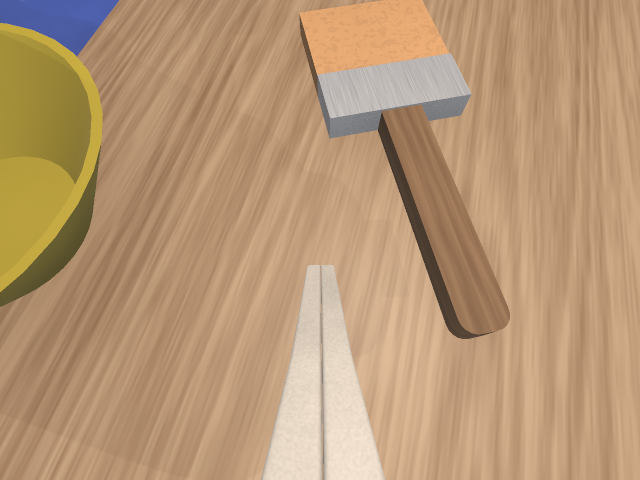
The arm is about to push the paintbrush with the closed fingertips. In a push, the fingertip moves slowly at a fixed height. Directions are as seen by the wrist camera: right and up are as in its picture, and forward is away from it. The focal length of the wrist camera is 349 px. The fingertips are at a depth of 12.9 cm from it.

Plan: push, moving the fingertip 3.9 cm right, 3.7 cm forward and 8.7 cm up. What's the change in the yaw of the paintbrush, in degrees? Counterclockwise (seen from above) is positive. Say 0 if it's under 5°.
0

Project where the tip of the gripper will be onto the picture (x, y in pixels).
(401, 80)

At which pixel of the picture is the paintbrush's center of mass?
(394, 104)

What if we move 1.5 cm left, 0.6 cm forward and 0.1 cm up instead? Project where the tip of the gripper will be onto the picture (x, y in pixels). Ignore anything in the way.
(281, 265)
